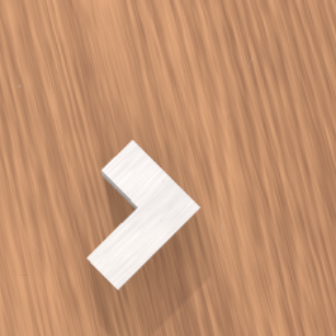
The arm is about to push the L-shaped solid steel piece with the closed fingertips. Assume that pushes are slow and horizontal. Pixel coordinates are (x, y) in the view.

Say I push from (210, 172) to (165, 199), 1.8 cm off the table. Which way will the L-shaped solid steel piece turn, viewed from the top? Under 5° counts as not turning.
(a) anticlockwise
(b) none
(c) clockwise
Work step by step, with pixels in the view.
In the view, it goes mostly left.
The center of mass is at (140, 215).
The push's line passes through the center of mass.
Pushing left, through the center of mass, slides it with almost no turn.
Answer: b
